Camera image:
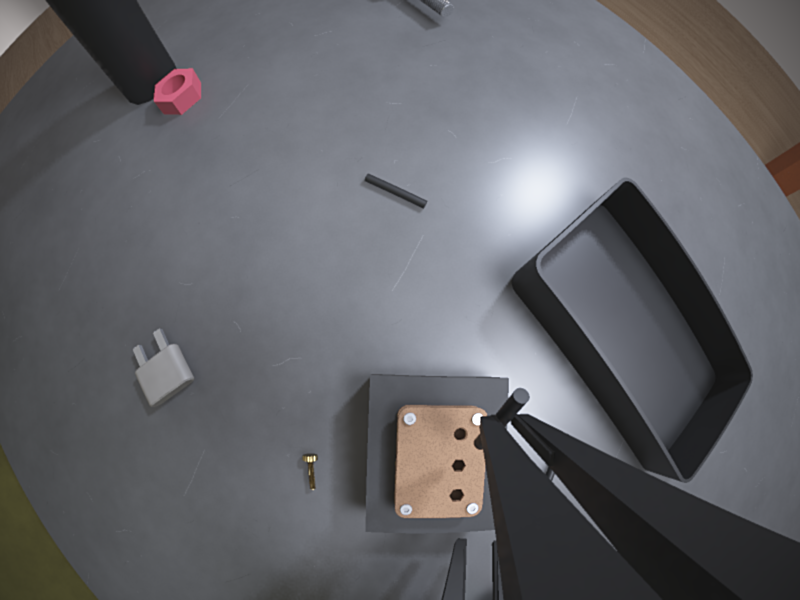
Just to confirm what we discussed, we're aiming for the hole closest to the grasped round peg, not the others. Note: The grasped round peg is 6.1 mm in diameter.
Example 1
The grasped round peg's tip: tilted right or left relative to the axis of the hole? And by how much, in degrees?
6° left
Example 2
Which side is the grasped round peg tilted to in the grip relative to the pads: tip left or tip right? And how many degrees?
8° left
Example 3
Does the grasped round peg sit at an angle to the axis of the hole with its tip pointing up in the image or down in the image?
Down
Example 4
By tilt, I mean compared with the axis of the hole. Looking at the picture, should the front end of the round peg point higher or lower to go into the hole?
higher
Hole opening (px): [460, 434]
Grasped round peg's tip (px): [480, 443]
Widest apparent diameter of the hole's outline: 13 px
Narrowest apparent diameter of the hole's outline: 12 px
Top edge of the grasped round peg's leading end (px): [478, 437]
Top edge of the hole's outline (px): [460, 428]
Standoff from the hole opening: 2.32 cm
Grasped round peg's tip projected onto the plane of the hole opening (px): [468, 434]
